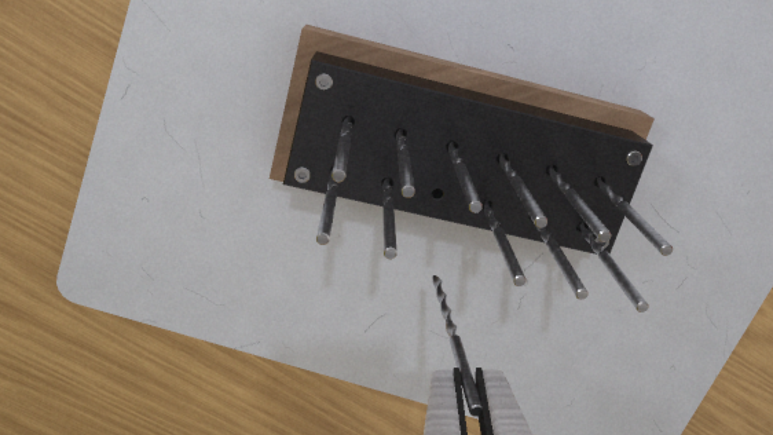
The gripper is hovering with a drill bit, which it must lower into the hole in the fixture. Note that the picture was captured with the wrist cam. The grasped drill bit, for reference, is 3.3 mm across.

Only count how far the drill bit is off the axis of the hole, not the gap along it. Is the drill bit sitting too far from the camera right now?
Yes
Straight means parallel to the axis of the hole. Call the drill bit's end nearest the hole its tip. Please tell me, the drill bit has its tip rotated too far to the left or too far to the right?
Too far to the left.
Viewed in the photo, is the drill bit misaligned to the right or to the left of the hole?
Left
